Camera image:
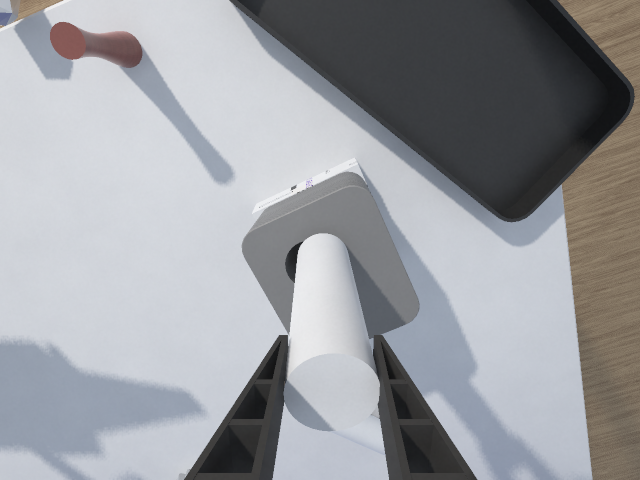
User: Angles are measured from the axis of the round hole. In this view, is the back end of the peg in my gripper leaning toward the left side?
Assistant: No
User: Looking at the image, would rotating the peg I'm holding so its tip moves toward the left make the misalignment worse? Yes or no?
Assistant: Yes
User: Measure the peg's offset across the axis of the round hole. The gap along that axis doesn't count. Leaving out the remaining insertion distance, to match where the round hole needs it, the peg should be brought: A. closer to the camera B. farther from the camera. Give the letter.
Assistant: B
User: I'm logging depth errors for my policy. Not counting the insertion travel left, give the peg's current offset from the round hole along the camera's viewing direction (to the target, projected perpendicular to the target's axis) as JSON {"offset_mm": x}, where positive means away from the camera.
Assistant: {"offset_mm": -6.1}
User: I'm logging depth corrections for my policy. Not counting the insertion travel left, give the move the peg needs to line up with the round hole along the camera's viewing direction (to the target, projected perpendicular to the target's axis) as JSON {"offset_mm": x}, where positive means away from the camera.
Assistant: {"offset_mm": 6.1}
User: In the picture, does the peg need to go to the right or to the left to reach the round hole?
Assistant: It needs to go to the left.
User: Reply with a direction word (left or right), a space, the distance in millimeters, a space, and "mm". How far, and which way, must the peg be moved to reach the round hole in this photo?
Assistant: left 5.5 mm
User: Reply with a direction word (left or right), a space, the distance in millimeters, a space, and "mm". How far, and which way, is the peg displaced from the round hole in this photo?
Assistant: right 5.5 mm
